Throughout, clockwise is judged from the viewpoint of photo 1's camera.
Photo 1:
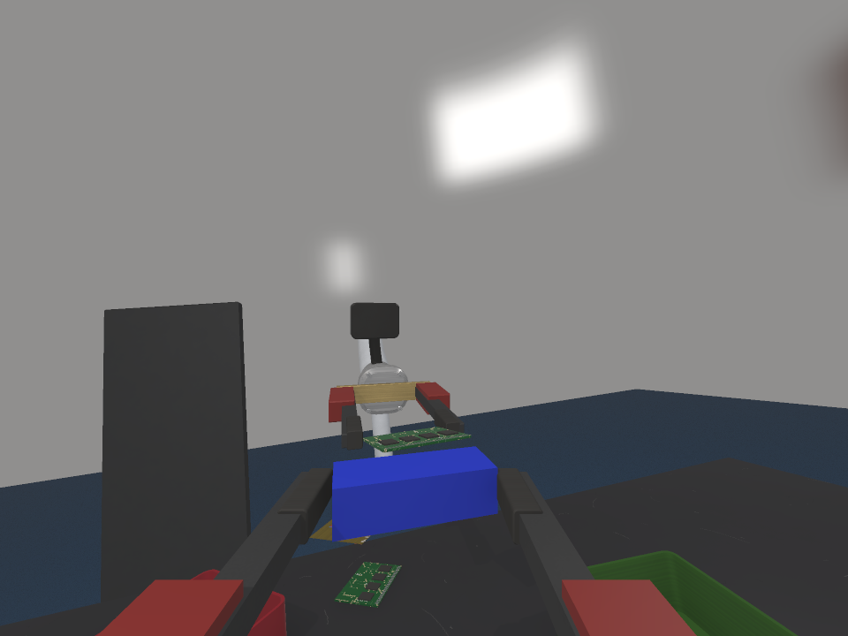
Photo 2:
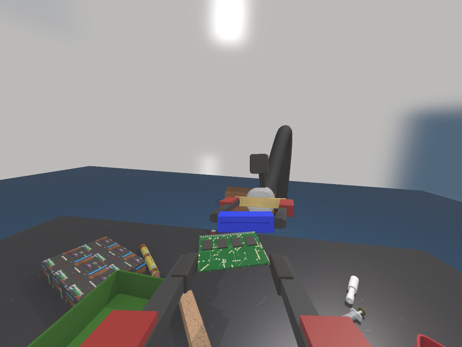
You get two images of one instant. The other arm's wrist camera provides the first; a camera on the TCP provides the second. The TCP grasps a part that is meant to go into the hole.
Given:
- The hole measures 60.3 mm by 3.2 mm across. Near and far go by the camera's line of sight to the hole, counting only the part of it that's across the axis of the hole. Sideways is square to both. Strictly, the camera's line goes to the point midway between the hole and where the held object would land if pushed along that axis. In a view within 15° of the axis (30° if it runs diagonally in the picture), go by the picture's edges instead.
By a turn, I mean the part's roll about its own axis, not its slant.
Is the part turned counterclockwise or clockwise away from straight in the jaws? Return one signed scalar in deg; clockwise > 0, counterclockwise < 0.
-1
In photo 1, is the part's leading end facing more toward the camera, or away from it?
Toward
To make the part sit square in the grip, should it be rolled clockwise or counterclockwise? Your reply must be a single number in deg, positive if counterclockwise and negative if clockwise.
-1
